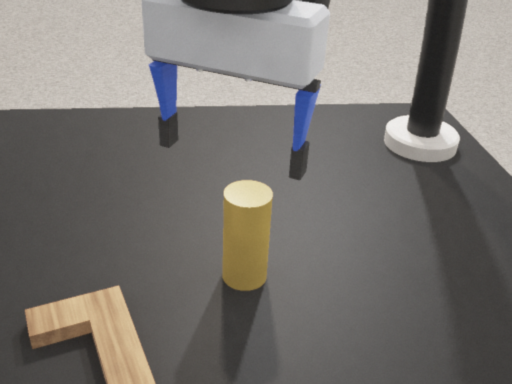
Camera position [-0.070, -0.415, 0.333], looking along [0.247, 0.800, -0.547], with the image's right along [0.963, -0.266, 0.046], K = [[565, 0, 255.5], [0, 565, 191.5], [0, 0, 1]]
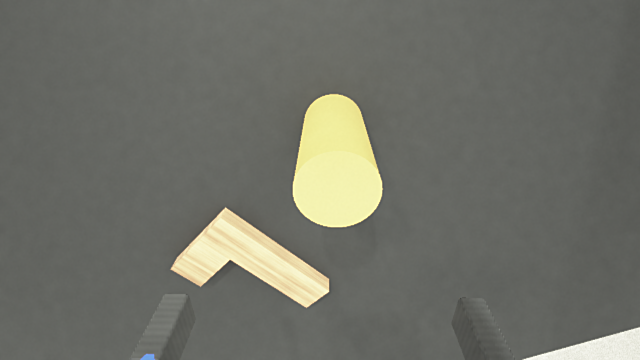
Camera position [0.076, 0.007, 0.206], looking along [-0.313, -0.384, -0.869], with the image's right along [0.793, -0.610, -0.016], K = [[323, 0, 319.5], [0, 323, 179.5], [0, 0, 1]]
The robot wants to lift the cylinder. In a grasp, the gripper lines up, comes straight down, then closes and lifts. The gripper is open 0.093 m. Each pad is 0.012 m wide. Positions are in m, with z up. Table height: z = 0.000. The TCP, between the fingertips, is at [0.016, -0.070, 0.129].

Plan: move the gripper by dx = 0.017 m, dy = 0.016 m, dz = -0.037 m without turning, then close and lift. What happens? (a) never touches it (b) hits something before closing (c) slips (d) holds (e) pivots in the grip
a

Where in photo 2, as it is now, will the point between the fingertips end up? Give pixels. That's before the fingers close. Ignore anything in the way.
[332, 198]

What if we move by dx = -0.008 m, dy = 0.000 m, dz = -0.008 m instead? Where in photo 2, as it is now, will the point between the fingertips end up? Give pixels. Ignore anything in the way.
[306, 299]

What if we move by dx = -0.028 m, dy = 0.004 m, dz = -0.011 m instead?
[261, 308]

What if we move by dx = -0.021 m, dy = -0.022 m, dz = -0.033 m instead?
[315, 293]

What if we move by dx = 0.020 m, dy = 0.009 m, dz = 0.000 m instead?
[356, 269]
